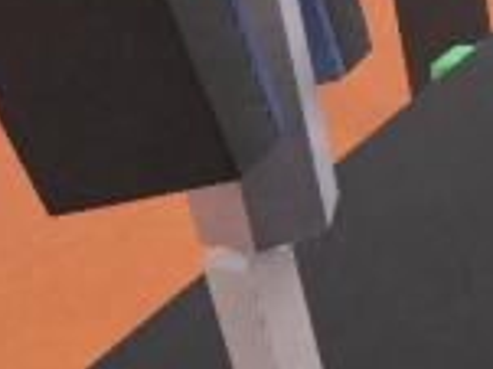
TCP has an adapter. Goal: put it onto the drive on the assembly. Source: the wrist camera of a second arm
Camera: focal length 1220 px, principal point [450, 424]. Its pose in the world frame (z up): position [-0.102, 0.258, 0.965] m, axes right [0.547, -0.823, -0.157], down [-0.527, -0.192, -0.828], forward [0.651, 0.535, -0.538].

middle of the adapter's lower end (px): [270, 220]

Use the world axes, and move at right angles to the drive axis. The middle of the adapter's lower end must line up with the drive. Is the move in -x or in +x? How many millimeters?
-x, 1.2 mm

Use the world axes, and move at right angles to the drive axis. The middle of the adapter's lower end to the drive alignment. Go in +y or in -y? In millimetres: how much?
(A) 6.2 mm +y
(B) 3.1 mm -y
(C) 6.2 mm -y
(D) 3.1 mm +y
D
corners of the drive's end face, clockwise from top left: [205, 253], [242, 230], [282, 236], [246, 260]

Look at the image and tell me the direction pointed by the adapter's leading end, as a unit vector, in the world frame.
[0.03, 0.05, -1.00]
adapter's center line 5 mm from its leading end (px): [258, 171]

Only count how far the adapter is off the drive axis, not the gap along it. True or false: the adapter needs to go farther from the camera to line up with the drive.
True

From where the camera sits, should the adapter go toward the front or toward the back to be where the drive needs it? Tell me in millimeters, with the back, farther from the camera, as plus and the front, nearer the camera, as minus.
+1.4 mm
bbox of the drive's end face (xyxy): [205, 230, 282, 260]
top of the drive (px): [244, 244]
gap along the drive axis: 2.3 mm
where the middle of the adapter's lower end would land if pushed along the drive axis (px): [276, 243]

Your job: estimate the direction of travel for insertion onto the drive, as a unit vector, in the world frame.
[0.00, 0.00, -1.00]
